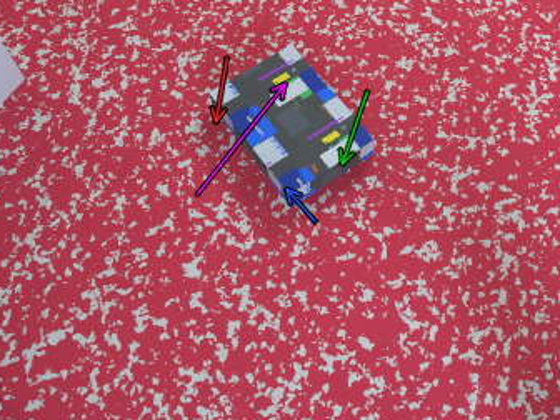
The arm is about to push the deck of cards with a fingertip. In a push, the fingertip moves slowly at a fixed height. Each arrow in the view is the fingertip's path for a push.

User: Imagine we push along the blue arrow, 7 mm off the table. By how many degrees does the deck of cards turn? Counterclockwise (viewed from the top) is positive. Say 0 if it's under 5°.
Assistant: -9
